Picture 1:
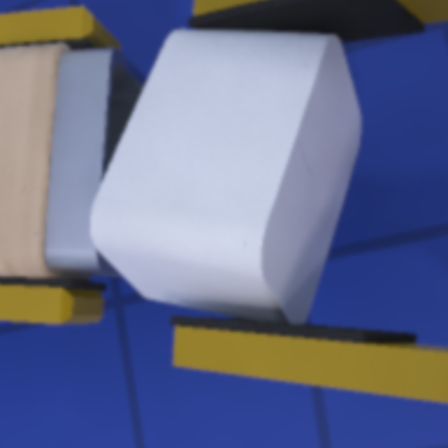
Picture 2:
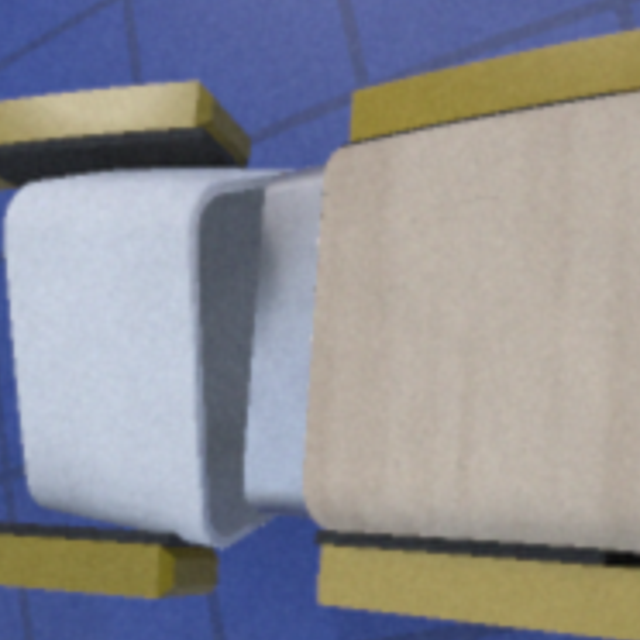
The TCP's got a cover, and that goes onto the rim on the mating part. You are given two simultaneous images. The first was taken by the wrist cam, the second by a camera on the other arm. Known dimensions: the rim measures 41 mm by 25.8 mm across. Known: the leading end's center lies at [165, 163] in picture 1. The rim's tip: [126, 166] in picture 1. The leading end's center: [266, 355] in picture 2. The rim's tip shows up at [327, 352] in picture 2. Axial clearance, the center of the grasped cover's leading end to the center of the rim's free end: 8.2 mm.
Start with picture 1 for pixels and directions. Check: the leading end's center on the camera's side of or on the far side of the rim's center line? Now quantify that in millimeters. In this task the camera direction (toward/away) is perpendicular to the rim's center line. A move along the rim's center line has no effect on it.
2.2 mm to the camera's side
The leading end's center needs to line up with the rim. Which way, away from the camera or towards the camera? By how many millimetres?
2.2 mm away
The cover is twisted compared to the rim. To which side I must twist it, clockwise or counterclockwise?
Counterclockwise
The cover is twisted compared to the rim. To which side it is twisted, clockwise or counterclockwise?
Clockwise
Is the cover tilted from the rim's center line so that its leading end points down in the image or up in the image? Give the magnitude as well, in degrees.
5 deg up
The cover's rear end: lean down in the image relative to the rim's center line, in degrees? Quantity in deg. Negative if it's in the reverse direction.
5
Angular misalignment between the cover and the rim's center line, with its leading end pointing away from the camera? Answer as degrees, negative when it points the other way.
14
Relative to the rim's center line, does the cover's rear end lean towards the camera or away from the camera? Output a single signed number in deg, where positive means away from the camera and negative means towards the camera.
-14
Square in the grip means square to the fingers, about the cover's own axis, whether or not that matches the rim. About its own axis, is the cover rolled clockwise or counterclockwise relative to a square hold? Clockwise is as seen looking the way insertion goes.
clockwise
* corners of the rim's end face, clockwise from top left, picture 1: [111, 41], [151, 83], [139, 277], [95, 270]
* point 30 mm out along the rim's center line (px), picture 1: [285, 169]
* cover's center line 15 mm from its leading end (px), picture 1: [239, 172]
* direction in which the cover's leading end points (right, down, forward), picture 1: [-0.86, -0.22, 0.47]
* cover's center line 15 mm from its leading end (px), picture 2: [172, 344]
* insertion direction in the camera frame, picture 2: [0.75, 0.08, -0.65]
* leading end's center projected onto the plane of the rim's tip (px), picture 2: [314, 351]
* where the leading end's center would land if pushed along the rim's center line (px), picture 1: [122, 163]
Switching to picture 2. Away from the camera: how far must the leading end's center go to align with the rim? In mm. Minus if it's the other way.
2.3
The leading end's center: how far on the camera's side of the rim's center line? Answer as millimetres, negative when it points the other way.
2.3
